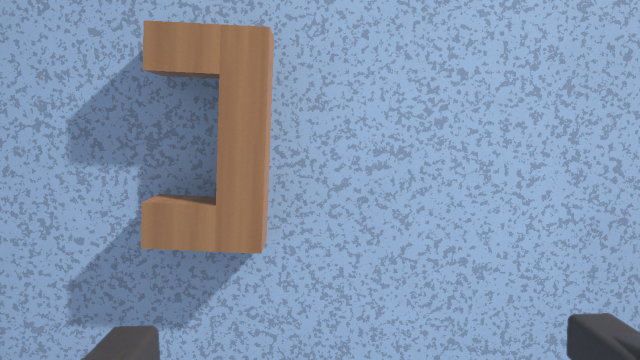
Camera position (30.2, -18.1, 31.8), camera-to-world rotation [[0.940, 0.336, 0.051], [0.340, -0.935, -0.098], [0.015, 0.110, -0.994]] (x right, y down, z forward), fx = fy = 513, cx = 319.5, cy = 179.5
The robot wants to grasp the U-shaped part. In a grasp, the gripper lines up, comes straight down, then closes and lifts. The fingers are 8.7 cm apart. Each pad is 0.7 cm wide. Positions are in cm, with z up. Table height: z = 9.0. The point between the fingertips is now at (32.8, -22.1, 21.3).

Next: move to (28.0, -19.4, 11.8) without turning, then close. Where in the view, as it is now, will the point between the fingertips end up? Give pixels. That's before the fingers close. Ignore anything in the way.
(247, 135)

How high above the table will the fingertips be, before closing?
2.8 cm

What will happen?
The fingers miss it, and close on air.

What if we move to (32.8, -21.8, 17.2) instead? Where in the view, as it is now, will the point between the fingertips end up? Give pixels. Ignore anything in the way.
(354, 272)
